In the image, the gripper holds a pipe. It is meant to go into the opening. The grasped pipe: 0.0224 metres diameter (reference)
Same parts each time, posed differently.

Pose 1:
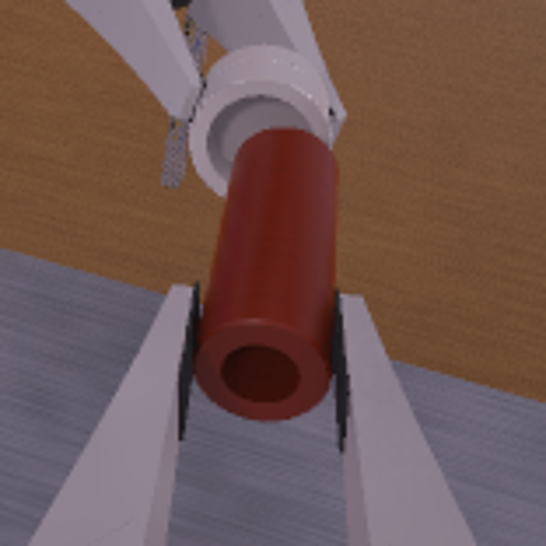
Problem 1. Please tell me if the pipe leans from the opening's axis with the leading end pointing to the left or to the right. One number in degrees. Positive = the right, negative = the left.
3
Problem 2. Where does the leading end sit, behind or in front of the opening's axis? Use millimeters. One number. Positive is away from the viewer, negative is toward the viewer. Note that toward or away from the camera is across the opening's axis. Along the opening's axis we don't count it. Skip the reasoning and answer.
1.8
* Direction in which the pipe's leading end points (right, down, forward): [0.18, -0.52, 0.83]

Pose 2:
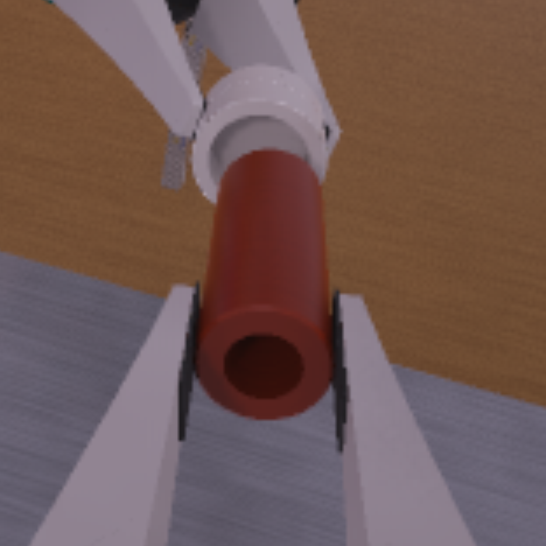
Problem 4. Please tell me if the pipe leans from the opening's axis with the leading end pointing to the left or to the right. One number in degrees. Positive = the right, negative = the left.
0
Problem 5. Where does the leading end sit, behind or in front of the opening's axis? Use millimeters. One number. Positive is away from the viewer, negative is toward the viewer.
-0.4
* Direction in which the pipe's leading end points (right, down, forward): [0.13, -0.41, 0.90]

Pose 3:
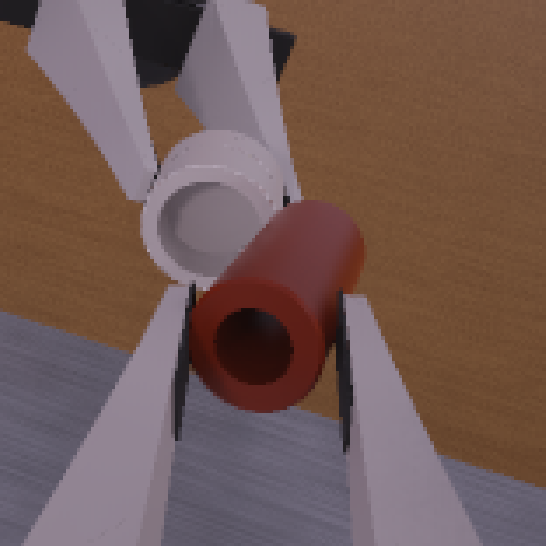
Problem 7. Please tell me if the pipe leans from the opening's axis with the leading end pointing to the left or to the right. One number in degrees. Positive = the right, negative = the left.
10
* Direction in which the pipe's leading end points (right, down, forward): [0.31, -0.16, 0.94]
